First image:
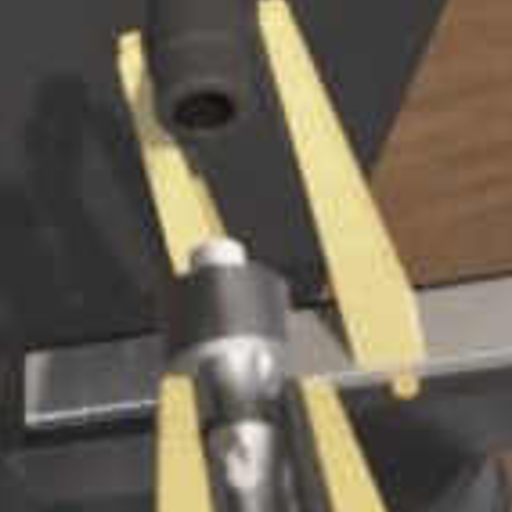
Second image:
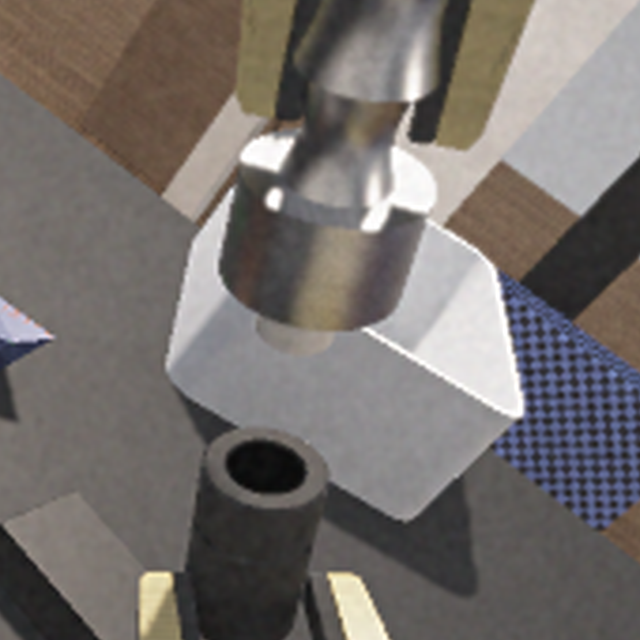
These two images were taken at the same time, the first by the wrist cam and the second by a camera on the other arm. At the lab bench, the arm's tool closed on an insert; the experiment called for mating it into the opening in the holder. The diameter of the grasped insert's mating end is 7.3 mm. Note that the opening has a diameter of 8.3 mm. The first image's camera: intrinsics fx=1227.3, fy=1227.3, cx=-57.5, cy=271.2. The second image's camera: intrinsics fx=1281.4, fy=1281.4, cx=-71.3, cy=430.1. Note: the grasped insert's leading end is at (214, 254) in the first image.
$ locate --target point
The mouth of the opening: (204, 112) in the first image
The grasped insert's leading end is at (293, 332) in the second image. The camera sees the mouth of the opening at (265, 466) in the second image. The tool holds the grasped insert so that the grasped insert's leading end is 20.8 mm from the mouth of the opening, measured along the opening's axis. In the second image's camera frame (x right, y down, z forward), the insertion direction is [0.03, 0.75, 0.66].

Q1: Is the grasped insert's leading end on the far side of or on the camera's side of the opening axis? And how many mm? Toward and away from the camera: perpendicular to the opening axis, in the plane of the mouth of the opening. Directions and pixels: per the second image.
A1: camera's side, 3.7 mm
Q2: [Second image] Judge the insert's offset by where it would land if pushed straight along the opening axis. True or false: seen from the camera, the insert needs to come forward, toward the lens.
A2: False
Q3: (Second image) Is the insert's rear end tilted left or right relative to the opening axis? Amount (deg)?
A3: right, 3°
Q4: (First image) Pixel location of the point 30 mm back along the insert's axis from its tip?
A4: (247, 467)
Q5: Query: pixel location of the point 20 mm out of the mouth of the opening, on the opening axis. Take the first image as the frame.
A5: (215, 233)
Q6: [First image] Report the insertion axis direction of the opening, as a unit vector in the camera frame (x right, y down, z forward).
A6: [0.04, -0.85, 0.52]
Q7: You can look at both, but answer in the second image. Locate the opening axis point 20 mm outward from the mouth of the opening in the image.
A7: (296, 316)
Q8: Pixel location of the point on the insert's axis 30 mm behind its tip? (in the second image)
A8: (375, 32)
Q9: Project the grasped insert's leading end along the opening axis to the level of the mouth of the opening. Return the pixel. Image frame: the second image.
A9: (261, 489)
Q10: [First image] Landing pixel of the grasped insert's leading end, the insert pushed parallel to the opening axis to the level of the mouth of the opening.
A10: (203, 129)
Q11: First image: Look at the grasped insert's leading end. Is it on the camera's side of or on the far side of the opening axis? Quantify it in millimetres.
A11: far side, 3.7 mm
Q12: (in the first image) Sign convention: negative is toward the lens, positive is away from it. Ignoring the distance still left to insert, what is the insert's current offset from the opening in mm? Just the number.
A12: 3.7
